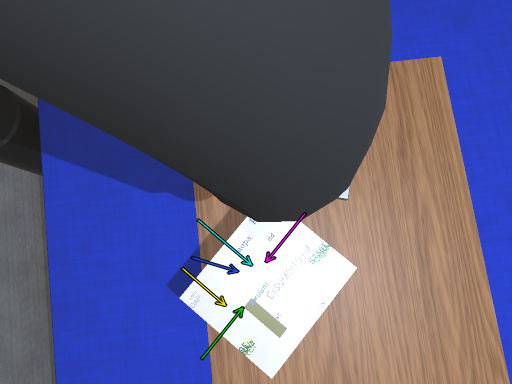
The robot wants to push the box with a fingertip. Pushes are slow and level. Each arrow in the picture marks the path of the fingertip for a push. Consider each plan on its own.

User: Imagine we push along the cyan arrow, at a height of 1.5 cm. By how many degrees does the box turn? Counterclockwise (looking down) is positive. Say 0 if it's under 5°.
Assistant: 0

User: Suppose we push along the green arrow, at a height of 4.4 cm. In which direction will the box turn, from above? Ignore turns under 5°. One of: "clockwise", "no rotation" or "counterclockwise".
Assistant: no rotation
